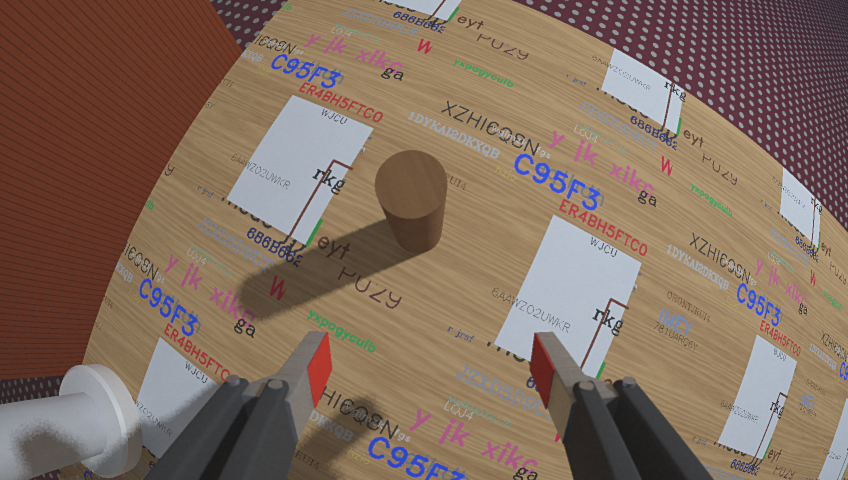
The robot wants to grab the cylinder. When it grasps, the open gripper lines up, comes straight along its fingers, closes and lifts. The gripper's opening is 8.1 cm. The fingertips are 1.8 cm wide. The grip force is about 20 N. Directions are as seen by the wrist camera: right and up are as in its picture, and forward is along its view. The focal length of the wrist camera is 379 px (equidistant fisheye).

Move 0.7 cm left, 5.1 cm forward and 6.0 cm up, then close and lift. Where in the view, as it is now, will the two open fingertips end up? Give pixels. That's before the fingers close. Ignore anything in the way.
[339, 210] and [494, 210]

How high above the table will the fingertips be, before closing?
3.0 cm

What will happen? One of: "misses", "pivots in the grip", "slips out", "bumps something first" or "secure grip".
secure grip
